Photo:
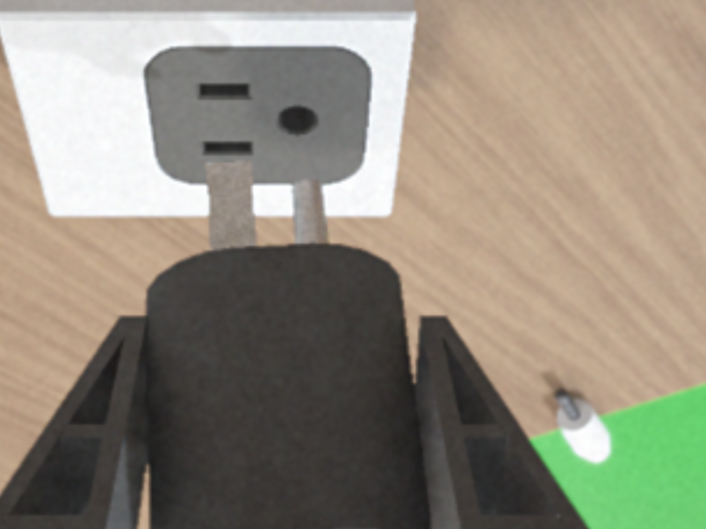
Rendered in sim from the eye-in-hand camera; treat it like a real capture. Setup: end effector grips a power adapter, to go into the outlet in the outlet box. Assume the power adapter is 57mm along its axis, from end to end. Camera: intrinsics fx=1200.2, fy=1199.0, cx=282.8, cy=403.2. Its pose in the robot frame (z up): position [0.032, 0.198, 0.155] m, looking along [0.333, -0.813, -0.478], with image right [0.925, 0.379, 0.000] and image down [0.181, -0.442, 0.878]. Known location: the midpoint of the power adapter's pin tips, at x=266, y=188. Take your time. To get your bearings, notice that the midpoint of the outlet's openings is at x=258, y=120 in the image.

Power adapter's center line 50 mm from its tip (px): x=289, y=516
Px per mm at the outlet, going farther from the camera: 4.5
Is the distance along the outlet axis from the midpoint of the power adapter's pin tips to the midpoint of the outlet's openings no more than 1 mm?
No
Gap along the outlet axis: 17.0 mm
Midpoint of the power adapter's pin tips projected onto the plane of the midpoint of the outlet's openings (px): x=266, y=98
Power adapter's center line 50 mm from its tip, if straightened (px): x=263, y=509
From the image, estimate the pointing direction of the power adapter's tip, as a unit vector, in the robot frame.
[-0.08, 0.02, -1.00]
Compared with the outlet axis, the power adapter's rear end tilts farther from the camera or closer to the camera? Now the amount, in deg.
Farther, 3 deg
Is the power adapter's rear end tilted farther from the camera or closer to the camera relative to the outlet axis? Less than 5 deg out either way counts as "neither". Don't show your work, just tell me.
neither
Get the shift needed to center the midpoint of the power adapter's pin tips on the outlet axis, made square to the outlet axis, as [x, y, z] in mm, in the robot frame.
[0.6, -4.9, 0.0]
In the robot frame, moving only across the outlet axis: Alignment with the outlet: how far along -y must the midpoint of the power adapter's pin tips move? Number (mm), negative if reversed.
+4.9
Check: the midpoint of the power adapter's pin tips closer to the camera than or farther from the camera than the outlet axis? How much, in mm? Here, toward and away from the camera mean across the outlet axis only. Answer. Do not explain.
Closer, 4.8 mm
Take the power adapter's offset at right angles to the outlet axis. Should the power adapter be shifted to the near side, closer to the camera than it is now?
No
